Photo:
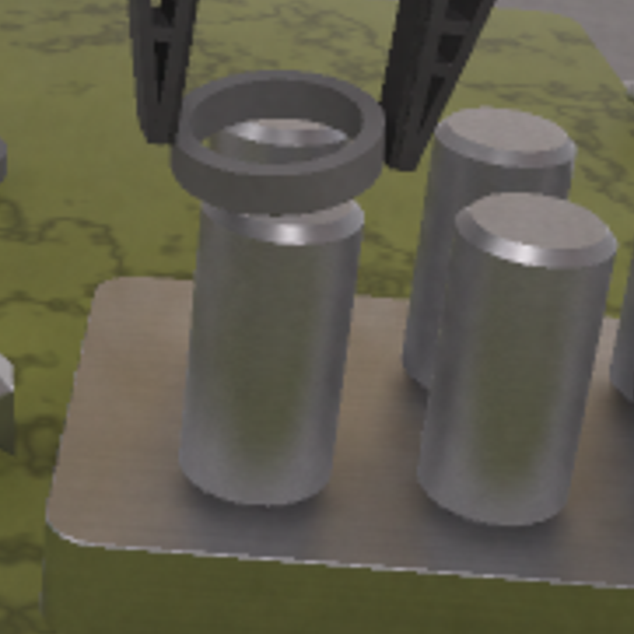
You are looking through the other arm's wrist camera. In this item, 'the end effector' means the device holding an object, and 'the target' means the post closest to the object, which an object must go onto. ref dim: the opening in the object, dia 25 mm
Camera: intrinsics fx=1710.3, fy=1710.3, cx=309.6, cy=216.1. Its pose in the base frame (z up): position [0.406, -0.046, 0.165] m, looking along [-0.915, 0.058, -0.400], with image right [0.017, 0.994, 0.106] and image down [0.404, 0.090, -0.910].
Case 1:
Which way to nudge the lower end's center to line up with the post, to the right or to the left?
Right

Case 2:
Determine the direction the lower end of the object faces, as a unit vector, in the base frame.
[-0.15, 0.11, -0.98]

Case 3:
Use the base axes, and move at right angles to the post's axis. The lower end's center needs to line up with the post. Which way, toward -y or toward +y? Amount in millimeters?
+y, 2 mm

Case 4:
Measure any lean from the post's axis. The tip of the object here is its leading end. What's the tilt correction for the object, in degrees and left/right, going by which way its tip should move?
6° left

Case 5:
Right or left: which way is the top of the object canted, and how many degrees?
Left, 6 degrees

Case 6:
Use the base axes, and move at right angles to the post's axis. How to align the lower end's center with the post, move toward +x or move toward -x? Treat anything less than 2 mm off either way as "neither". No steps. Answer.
neither

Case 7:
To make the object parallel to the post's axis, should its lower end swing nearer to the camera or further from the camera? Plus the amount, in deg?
Nearer, 9 degrees

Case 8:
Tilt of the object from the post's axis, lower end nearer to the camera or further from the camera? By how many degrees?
Further, 9 degrees
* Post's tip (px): (284, 196)
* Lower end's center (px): (277, 160)
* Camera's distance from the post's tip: 25.3 cm
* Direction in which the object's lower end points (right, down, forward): [0.01, 0.84, 0.54]
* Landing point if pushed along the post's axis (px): (273, 198)
